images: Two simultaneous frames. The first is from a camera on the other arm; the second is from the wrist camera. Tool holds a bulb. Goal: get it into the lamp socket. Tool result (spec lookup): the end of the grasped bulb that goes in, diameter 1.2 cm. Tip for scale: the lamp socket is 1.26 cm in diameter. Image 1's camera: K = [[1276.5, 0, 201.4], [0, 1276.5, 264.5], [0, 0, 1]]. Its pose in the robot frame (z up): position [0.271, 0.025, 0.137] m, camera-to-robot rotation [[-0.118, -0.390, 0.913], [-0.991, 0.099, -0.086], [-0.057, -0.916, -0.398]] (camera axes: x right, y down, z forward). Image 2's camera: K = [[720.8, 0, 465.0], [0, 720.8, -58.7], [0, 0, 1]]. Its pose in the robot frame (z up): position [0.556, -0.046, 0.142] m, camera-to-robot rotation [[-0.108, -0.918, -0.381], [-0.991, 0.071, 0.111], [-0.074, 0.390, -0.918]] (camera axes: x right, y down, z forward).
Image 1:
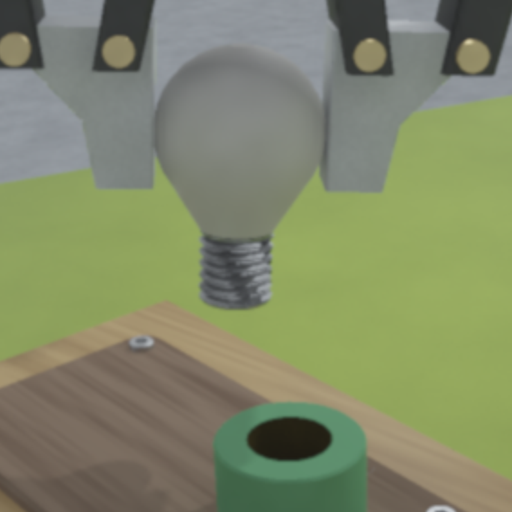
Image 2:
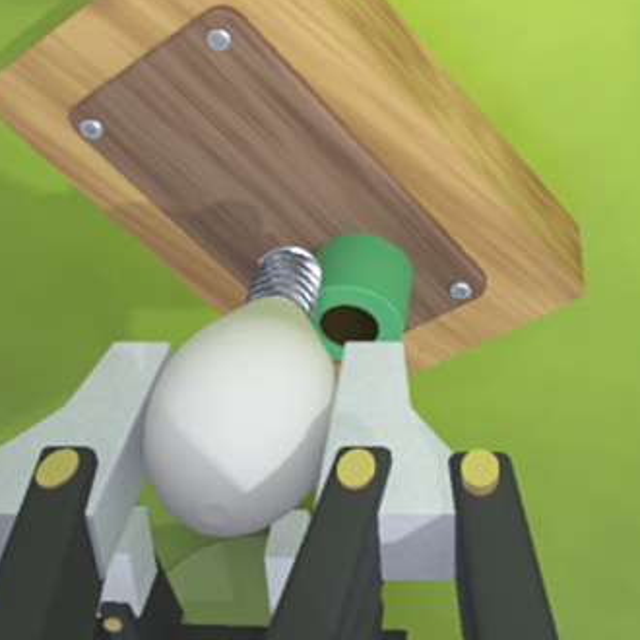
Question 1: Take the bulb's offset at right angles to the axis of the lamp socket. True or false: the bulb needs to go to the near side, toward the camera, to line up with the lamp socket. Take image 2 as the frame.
False
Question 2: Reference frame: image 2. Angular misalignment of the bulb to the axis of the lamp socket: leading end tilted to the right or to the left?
Left
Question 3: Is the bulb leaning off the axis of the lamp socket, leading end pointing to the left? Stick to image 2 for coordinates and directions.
Yes
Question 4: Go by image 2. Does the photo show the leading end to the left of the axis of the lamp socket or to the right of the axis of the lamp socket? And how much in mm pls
14 mm left
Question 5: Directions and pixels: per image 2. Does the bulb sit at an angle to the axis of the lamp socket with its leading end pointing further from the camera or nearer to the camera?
Further
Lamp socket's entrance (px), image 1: (289, 438)
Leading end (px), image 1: (234, 298)
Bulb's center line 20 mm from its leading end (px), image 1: (237, 178)
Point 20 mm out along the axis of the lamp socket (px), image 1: (285, 314)
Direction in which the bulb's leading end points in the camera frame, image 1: [-0.02, 0.95, 0.32]
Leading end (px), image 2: (290, 271)
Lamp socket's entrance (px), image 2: (349, 326)
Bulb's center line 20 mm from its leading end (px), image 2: (260, 369)
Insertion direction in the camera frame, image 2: [0.07, -0.39, 0.92]
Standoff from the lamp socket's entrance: 11 mm
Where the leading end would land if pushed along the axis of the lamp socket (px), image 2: (306, 226)
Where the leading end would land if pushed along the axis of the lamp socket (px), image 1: (237, 356)
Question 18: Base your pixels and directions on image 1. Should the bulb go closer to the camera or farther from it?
Closer
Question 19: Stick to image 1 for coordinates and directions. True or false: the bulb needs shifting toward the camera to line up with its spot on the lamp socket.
True
